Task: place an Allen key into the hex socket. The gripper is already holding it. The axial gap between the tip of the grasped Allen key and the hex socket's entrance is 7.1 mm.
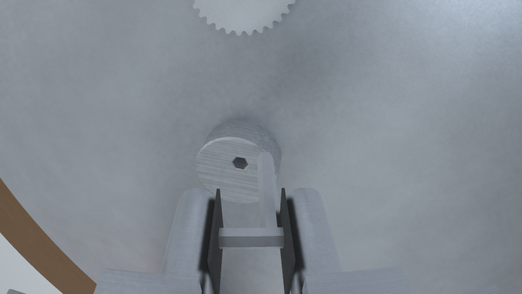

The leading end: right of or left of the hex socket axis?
right
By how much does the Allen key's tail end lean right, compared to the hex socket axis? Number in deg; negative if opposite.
9.9
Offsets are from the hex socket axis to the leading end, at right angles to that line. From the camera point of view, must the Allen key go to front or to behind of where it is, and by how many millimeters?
To behind, 13 mm
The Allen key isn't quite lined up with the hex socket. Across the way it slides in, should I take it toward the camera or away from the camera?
away
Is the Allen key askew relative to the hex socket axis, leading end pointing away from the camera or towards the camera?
away
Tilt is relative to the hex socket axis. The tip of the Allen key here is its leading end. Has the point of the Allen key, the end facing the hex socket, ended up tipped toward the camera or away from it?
Away from it
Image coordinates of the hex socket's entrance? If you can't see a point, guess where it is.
[240, 163]
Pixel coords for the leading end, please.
[265, 157]
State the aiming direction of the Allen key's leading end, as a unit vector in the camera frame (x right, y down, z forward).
[-0.02, -0.52, 0.86]
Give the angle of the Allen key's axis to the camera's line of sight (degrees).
33.1 deg
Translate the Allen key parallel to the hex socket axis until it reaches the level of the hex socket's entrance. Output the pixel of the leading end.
[267, 147]
